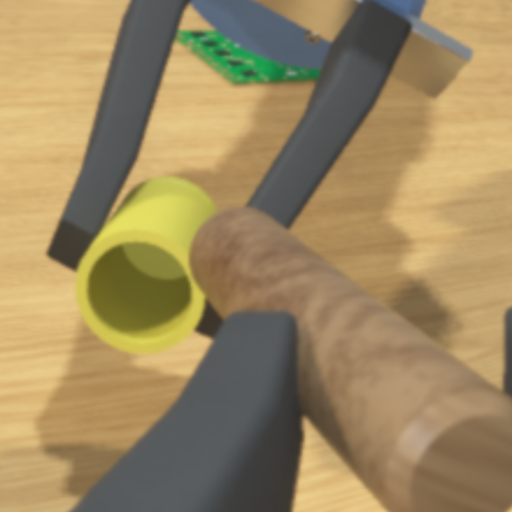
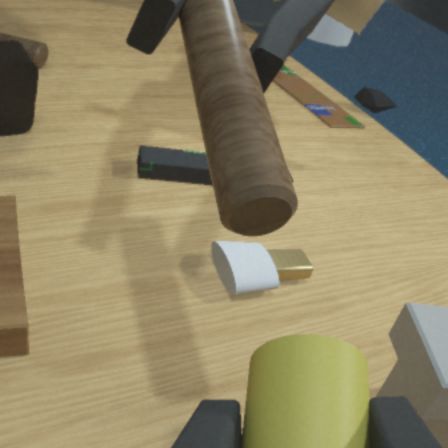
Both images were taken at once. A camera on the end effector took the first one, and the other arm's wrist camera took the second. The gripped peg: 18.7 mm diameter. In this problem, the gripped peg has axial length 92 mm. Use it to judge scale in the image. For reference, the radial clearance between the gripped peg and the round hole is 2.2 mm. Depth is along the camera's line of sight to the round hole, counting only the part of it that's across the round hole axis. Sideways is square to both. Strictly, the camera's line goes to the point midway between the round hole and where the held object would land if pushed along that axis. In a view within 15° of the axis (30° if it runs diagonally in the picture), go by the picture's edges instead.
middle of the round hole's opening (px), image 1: [139, 293]
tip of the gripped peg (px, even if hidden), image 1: [235, 253]
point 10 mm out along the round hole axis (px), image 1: [131, 309]
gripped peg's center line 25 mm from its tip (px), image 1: [276, 293]
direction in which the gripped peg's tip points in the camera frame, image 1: [-0.42, -0.16, 0.89]
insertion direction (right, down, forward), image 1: [-0.09, -0.18, 0.98]
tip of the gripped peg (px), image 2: [261, 217]
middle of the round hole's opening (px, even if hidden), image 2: [308, 367]
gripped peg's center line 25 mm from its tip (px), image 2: [240, 141]
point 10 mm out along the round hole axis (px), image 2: [310, 333]
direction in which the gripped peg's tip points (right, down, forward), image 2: [0.25, 0.85, -0.46]
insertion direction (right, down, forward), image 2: [-0.04, 0.78, -0.63]
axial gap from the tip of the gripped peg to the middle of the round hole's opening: 24.3 mm
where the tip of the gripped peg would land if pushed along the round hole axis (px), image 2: [250, 300]
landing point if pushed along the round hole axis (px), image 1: [242, 218]
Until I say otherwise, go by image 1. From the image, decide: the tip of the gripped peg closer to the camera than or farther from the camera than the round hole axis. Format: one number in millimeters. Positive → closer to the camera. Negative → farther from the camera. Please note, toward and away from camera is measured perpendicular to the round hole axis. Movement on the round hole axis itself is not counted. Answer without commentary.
23.5
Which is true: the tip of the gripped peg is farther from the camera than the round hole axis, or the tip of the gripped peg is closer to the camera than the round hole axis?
closer
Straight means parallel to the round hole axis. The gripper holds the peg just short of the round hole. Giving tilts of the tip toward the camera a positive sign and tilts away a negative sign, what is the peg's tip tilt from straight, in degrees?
-8°
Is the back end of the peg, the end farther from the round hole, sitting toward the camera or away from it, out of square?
Toward the camera
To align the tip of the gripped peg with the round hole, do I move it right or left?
left
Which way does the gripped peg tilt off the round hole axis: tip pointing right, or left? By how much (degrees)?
18 deg left
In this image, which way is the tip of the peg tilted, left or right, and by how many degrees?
Left, 18 degrees
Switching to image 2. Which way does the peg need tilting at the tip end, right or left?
Left
